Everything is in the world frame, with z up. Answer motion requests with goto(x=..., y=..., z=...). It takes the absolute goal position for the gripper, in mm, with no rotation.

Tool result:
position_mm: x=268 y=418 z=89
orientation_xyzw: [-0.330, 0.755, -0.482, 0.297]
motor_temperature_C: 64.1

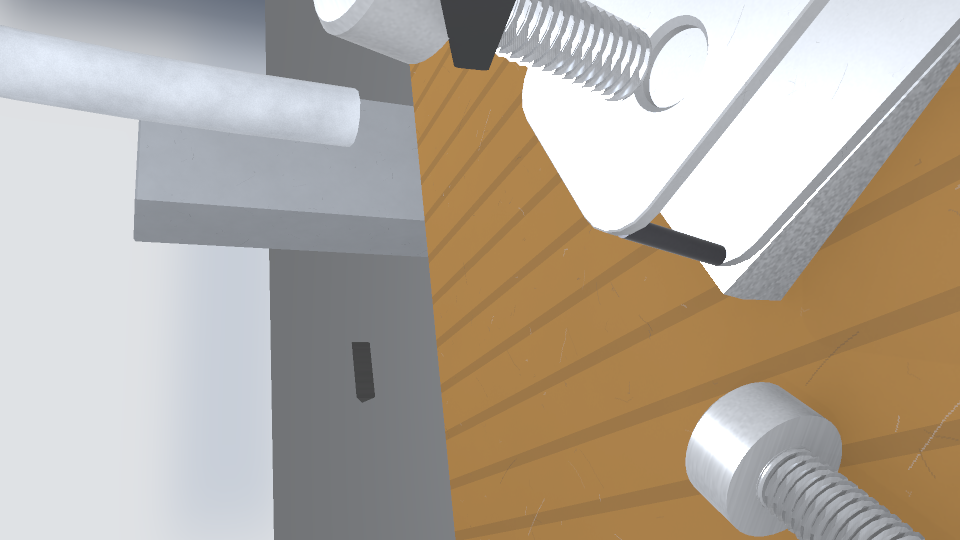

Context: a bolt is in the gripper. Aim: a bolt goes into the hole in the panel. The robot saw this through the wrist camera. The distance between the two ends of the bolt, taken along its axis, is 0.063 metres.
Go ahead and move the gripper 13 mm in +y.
goto(x=268, y=431, z=89)
